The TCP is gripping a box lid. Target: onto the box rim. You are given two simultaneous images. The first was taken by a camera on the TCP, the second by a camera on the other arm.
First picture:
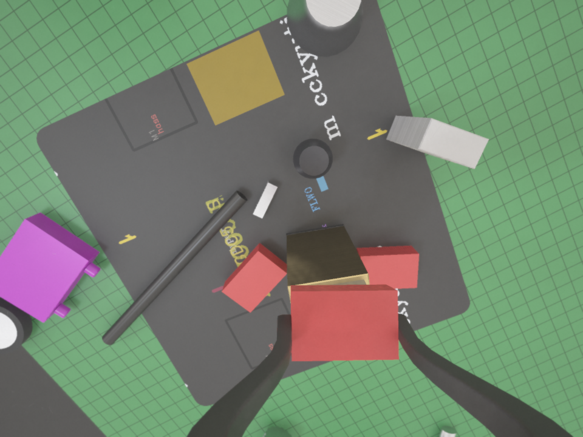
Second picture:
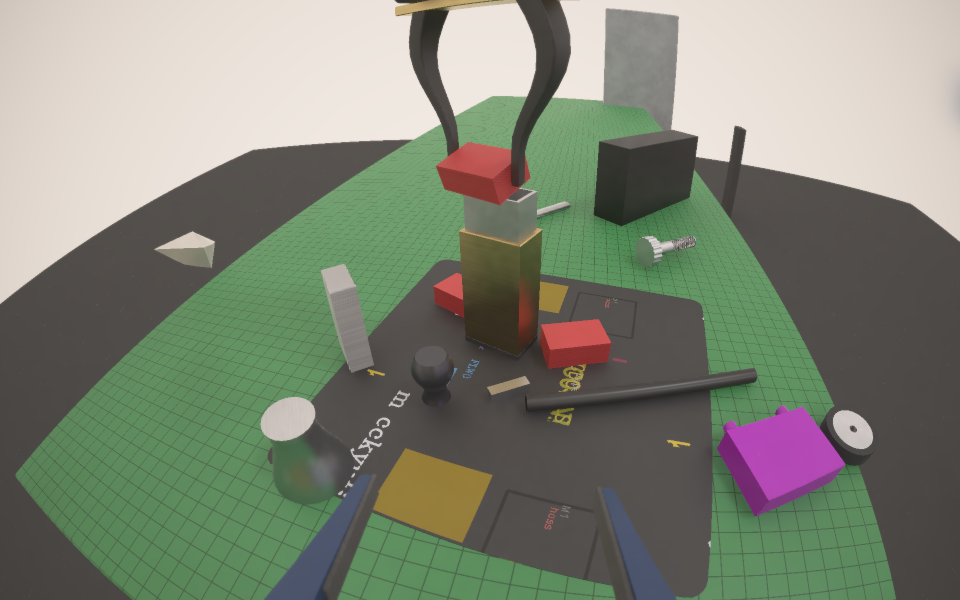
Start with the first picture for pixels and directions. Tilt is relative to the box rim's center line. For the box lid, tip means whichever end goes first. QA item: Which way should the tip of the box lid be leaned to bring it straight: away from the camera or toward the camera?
The tip should be leaned 18° toward the camera.
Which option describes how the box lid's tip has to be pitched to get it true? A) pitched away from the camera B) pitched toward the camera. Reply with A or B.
B
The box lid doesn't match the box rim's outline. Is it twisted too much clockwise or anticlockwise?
clockwise
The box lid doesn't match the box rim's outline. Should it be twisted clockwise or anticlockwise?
anticlockwise
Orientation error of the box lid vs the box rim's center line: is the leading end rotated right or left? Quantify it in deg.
5 degrees left
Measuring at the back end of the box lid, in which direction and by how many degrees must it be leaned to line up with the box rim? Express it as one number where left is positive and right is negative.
+5°
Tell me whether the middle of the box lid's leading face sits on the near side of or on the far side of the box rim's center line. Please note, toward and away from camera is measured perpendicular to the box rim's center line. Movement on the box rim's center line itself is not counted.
near side
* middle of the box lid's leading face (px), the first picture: (338, 315)
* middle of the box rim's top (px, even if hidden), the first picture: (338, 330)
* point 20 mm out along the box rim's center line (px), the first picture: (344, 358)
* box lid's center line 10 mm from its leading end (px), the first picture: (342, 321)
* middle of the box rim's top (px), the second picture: (500, 191)
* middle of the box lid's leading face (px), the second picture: (486, 184)
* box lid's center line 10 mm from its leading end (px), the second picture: (482, 169)
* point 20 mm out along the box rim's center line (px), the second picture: (499, 158)
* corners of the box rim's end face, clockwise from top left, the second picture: (463, 191), (484, 181), (537, 191), (518, 202)
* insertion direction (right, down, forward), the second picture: [0.03, 0.83, 0.55]
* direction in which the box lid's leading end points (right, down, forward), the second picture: [0.25, 0.66, 0.71]
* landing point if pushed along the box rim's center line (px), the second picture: (487, 197)
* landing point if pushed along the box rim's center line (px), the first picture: (336, 306)
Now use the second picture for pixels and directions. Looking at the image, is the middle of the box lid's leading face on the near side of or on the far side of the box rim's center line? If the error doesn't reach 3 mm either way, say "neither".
near side
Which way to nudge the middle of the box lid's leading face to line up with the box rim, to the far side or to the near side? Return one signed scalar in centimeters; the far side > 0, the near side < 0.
1.04
